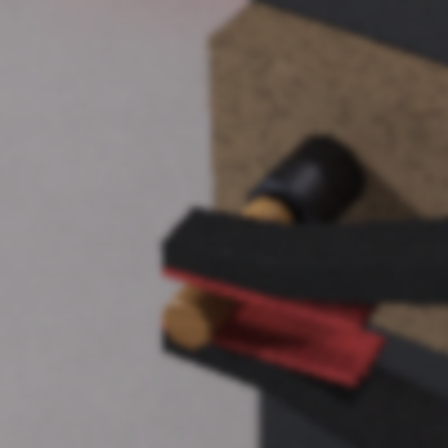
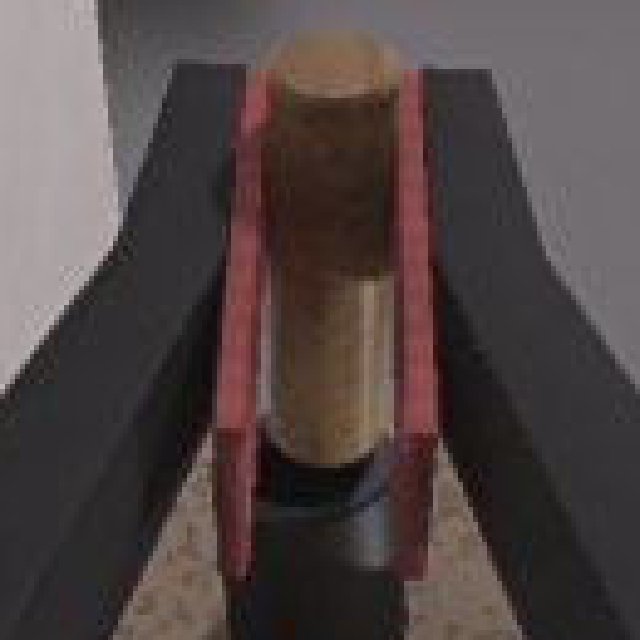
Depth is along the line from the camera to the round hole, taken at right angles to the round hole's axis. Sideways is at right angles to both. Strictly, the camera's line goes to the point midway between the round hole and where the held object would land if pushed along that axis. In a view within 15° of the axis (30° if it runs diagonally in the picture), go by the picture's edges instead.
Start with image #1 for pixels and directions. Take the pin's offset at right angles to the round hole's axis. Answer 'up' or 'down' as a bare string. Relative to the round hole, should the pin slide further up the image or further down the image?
down
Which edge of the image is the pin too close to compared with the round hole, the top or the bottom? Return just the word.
top
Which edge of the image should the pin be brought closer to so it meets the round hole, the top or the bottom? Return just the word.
bottom
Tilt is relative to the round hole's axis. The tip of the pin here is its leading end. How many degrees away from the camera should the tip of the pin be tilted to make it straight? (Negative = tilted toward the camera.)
-9°
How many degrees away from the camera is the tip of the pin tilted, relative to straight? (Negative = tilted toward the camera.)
9°
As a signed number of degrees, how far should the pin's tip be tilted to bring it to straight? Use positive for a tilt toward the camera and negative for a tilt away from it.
+9°
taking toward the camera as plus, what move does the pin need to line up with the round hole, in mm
-1.5 mm
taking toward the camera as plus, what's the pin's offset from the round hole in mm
+1.5 mm
